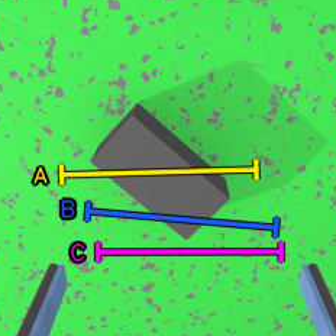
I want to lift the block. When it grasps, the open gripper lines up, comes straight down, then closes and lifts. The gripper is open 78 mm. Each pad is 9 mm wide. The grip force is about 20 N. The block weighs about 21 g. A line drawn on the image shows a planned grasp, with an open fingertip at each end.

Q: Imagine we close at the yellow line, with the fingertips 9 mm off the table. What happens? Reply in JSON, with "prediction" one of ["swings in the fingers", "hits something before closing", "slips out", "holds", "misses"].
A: {"prediction": "holds"}
